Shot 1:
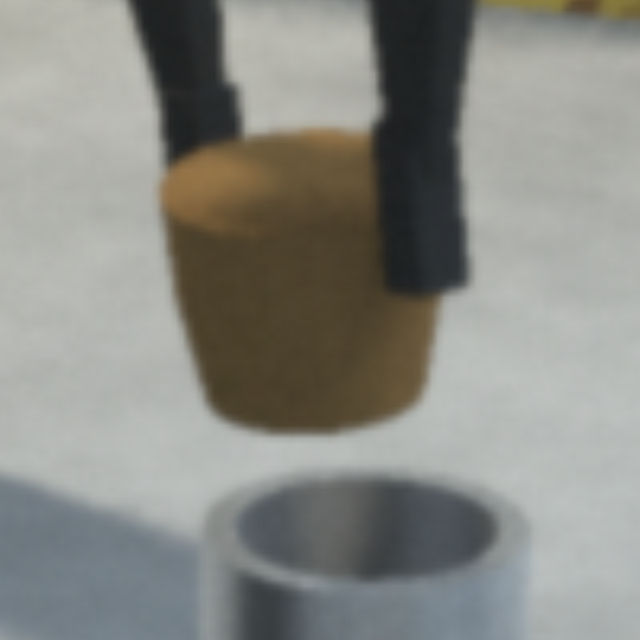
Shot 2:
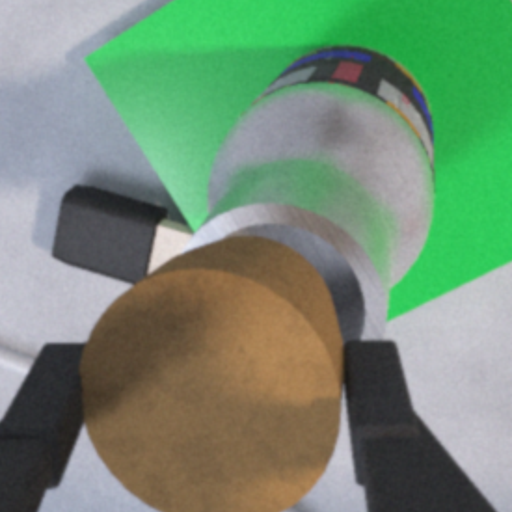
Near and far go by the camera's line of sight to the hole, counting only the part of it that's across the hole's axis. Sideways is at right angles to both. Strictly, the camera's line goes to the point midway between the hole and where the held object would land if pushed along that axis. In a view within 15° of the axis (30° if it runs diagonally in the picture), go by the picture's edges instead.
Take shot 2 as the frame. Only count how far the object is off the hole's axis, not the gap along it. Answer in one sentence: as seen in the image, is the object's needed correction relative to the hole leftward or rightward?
Its needed correction is rightward.

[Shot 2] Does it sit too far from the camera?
No.

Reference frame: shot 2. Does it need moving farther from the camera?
Yes.

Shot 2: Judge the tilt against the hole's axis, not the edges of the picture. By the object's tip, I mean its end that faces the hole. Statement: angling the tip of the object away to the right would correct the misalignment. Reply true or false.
false

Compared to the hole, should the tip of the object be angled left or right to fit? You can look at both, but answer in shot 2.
Left.

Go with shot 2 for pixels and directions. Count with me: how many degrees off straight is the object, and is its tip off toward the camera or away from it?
5 degrees, away from the camera.
